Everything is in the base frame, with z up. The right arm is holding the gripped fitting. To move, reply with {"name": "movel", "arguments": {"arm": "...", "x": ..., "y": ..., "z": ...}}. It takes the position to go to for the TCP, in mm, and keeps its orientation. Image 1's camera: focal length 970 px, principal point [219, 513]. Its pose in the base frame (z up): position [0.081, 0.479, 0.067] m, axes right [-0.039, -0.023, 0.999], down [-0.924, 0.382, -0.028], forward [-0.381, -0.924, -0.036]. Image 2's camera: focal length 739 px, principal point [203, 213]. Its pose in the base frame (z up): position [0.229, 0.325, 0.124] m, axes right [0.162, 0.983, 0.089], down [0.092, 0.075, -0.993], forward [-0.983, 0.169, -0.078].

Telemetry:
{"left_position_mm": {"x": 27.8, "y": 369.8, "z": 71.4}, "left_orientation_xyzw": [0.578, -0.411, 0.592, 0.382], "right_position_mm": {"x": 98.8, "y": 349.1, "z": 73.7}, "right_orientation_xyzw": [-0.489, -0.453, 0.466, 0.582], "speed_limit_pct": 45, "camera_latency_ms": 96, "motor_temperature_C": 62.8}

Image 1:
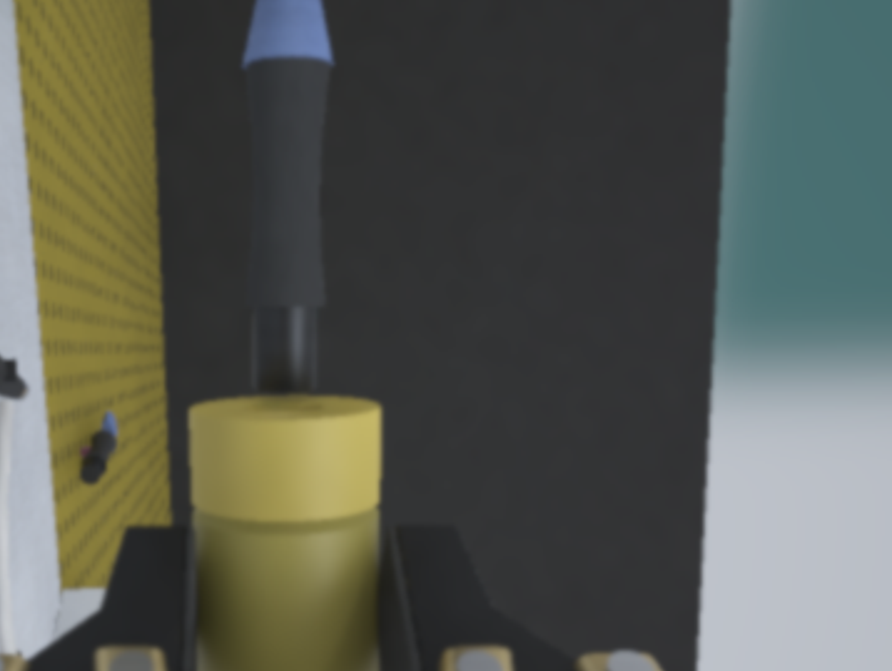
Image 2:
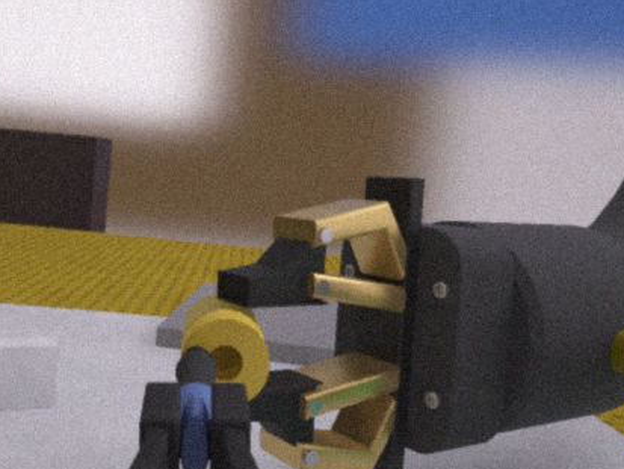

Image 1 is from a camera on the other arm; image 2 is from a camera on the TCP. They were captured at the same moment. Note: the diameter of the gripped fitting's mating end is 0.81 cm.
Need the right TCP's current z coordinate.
73.7
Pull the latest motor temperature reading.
62.8 C
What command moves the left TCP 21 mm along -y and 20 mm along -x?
{"name": "movel", "arguments": {"arm": "left", "x": 7.8, "y": 348.8, "z": 71.4}}
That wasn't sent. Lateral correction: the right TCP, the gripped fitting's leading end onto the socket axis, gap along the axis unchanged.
{"name": "movel", "arguments": {"arm": "right", "x": 100.0, "y": 356.4, "z": 73.4}}
